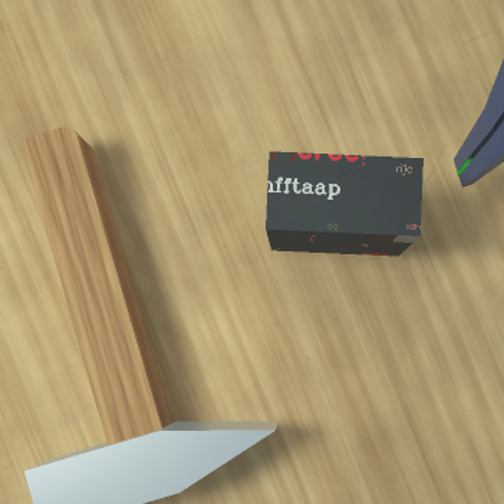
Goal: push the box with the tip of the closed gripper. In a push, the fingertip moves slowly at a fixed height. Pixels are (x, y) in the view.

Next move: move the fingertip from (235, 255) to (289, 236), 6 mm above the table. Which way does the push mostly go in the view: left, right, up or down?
right

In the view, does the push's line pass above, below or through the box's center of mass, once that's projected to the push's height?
Through it

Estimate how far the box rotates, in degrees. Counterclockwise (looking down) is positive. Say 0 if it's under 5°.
0
